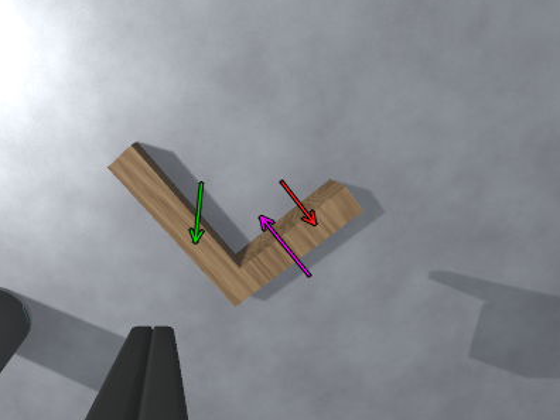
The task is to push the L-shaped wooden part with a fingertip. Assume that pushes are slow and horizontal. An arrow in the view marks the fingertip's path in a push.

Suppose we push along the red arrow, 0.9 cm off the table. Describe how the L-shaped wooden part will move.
It slides, and turns clockwise by about 15° (seen from above).

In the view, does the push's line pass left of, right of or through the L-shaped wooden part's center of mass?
Right of it

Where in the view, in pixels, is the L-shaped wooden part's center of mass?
(229, 229)

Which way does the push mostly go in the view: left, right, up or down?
down

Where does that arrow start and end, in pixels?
From (281, 182) to (314, 223)
